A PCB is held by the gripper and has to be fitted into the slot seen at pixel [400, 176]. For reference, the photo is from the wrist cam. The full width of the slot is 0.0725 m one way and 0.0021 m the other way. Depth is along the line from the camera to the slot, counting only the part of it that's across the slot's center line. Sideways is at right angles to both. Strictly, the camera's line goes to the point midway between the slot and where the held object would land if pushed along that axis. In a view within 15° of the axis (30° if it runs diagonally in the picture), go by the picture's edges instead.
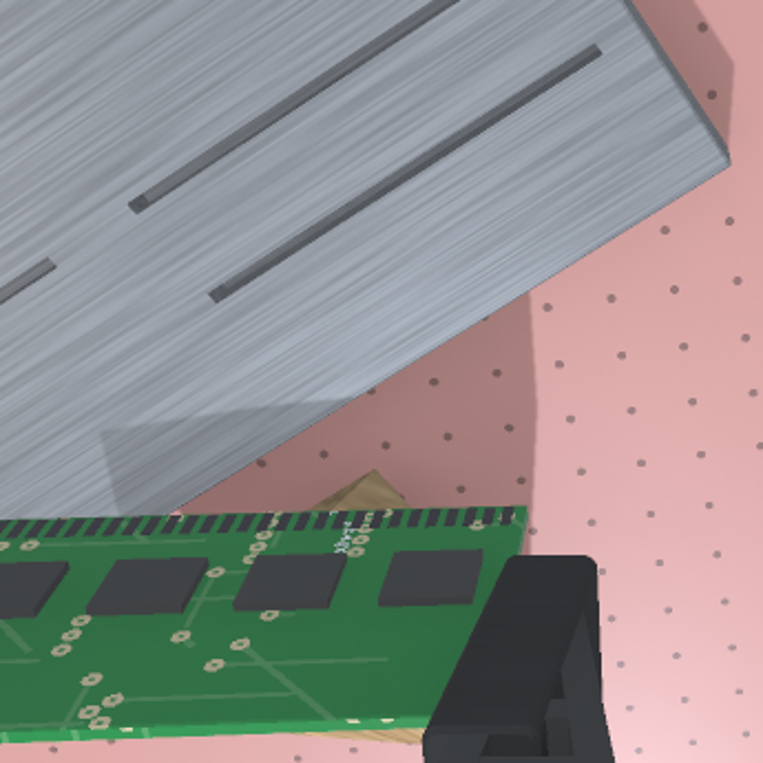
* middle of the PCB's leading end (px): x=197, y=519
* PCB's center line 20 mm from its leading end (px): x=129, y=632
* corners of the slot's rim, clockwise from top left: x=212, y=290, x=589, y=46, x=597, y=58, x=221, y=300
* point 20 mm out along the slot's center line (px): x=377, y=221
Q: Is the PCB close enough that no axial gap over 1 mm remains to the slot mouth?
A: no
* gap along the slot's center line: 70 mm
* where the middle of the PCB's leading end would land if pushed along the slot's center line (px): x=330, y=279
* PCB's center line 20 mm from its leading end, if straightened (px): x=136, y=629
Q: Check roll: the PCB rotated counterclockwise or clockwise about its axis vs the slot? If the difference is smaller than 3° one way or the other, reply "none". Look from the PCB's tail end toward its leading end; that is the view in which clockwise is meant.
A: clockwise
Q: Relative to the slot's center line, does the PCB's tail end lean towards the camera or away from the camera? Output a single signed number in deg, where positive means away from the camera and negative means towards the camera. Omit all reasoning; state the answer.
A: +1.8
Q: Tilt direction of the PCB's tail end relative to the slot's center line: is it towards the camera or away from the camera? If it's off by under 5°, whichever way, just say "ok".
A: ok
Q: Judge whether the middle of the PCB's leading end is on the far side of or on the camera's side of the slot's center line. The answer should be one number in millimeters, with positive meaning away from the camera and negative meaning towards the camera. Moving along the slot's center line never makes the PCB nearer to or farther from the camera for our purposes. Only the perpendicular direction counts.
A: +21
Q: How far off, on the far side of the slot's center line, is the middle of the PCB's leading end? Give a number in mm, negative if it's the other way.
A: +21
